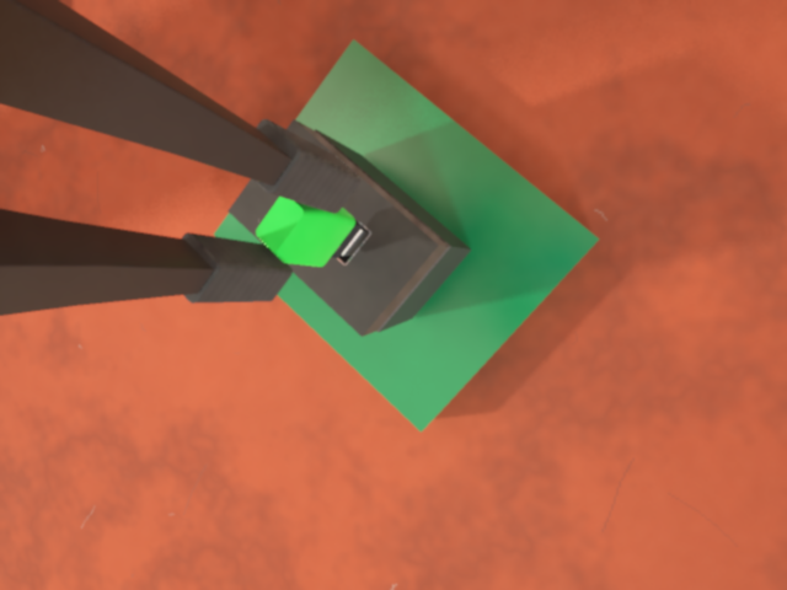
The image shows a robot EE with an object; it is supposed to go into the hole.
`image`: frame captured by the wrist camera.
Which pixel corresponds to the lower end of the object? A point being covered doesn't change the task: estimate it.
(345, 237)
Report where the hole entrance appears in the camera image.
(352, 243)
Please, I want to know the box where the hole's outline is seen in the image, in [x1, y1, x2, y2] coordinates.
[333, 222, 370, 264]
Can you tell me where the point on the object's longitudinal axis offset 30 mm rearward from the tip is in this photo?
(293, 225)
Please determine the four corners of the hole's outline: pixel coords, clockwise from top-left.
(358, 222), (370, 232), (345, 264), (333, 254)
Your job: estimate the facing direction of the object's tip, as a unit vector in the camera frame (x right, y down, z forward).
[0.34, 0.00, 0.94]
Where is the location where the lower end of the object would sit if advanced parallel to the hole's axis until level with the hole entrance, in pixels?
(350, 238)
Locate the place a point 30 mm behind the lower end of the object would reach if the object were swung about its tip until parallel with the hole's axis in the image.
(300, 232)
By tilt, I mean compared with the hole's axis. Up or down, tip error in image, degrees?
Down 3°
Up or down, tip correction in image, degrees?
Up 3°
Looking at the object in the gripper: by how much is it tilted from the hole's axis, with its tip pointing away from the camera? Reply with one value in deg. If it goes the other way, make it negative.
-4
